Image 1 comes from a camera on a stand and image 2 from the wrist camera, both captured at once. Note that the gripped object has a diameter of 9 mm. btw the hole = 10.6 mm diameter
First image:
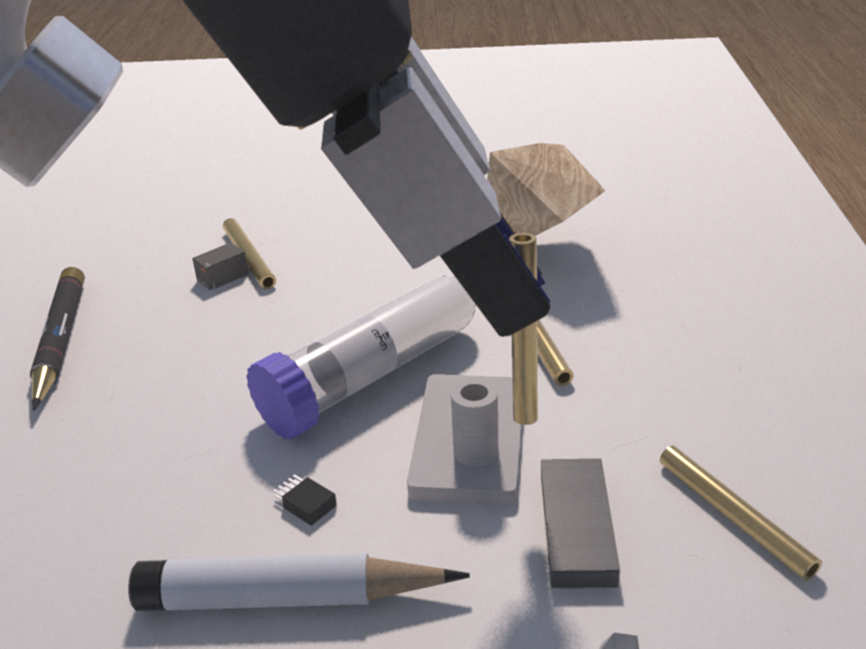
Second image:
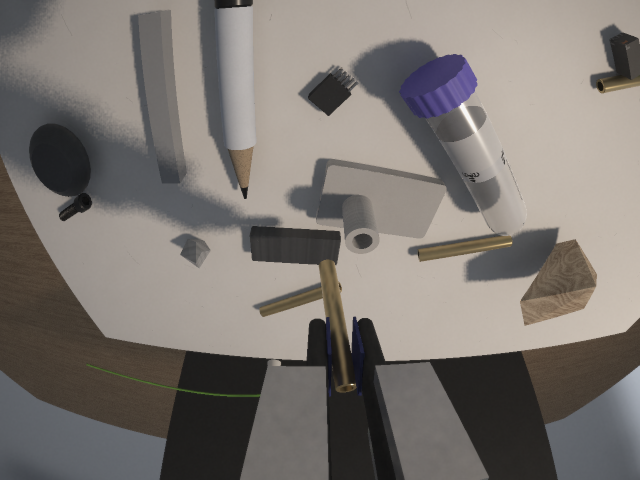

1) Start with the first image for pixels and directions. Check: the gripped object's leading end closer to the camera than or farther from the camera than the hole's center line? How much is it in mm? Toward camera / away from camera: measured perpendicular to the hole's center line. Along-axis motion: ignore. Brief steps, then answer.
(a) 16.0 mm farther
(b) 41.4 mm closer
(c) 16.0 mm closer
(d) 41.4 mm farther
The first image: tip at (525, 418), hole at (474, 392)
The second image: tip at (326, 265), hole at (362, 241)
Let g be the gap along the axis, d the offset away from the first image's camera, and s the offset to the right in the first image
s ≈ 18.7 mm
In the first image it looks -9.8 mm out along the axis: 0.79 g + 0.62 d - 0.02 s = -9.8
In the second image it looks -20.8 mm across the axis (right is positive): 0.96 d - 0.29 s = -20.8
Solving: g = 0.6 mm, d = -16.0 mm
So: c
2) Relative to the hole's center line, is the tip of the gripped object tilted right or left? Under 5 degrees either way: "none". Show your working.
Tip at (525, 418)
50 mm back along its center line: (523, 294)
If it were straight, that would be at (526, 301)
The difference has a component of 2.3 px left
At about 3.0 px/mm, that's 2.3 / 3.0 = 0.8 mm
Its rear end leans asin(0.8 / 50) = 1° that way, so its tip points right
So: none
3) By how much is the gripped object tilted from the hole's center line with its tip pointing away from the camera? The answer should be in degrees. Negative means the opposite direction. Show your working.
If it were straight, the gripped object would be seen about 50° from end-on
It's seen about 56° from end-on
Its rear end leans 56 - 50 = 6° farther from the camera, so its tip points closer to the camera
So: -6
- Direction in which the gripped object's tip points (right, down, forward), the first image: [0.06, 0.88, 0.47]
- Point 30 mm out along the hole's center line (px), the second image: (368, 287)
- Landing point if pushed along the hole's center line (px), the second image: (326, 264)
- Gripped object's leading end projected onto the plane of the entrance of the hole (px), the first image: (525, 419)
